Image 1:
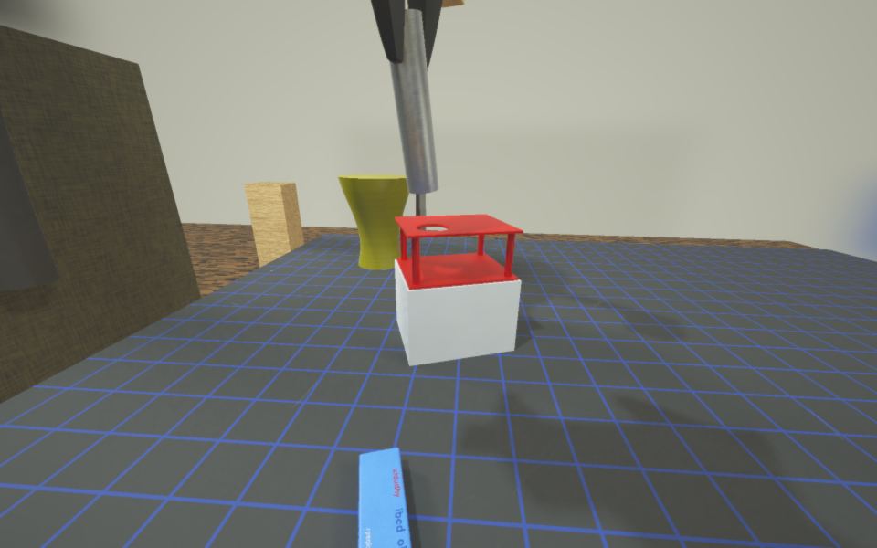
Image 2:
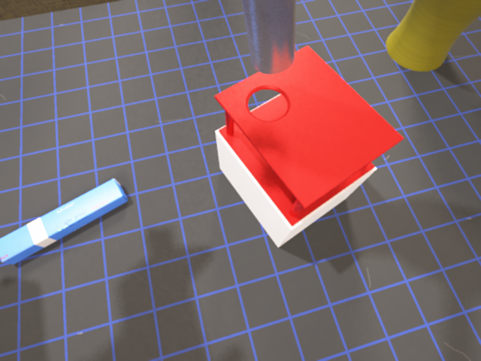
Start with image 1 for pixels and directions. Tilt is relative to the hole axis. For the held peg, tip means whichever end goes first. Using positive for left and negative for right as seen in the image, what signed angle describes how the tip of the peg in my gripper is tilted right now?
-6°
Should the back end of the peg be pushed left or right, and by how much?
Right, 6°
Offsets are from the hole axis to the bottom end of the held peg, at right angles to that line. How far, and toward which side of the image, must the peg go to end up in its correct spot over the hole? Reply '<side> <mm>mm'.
right 6mm
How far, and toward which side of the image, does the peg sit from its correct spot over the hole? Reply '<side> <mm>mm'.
left 6mm
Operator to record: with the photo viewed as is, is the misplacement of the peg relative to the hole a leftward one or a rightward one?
Leftward
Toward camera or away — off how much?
3 mm away from the camera.
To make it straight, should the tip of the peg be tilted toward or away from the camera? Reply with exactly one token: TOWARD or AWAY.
TOWARD
